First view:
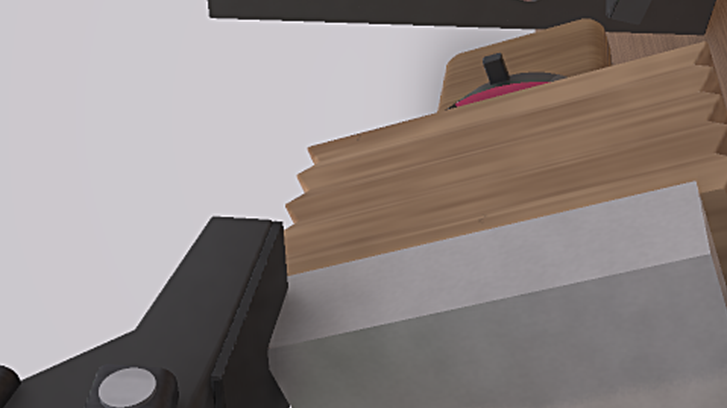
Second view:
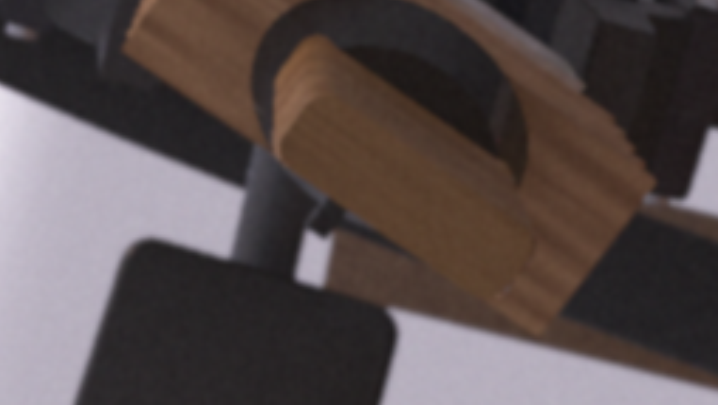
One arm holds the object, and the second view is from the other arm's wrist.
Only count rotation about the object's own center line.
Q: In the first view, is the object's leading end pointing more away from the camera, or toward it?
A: Away
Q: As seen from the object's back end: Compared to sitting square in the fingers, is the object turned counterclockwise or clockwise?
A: Counterclockwise
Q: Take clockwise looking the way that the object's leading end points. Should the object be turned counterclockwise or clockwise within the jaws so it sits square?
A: Clockwise
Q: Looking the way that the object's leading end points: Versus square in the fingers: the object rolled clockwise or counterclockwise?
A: Counterclockwise
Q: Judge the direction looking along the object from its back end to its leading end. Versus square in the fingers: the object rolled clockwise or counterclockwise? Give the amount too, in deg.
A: Counterclockwise, 20°
